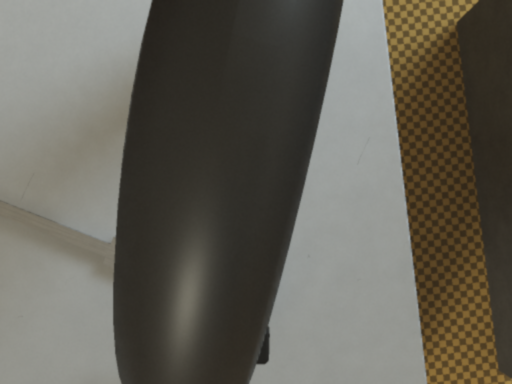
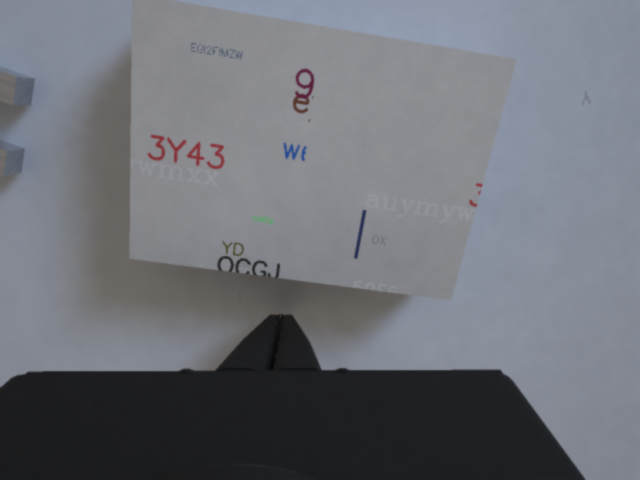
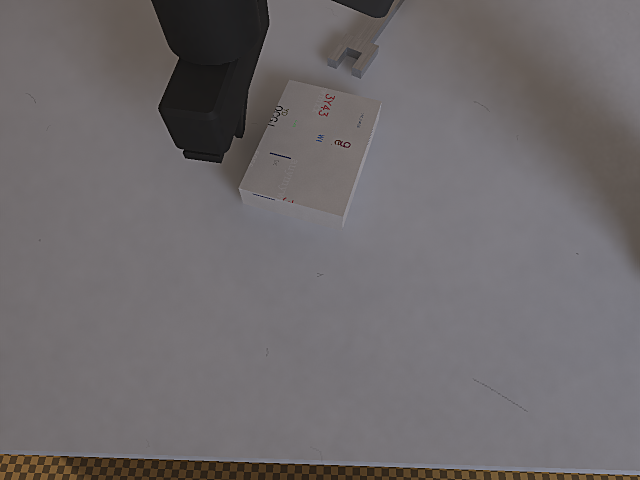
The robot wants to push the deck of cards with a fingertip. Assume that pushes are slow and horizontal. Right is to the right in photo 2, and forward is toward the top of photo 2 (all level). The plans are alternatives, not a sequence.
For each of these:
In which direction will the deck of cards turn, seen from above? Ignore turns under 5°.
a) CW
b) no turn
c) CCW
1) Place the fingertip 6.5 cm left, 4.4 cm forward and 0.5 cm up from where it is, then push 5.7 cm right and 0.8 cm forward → b
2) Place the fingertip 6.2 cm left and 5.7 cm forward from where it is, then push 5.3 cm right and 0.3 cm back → b
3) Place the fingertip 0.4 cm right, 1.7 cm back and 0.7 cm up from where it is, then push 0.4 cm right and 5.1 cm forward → b
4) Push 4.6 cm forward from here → a
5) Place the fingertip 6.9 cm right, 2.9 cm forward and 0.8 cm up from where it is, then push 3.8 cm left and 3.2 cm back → a
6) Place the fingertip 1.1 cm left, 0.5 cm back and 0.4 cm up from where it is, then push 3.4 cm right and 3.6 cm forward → c
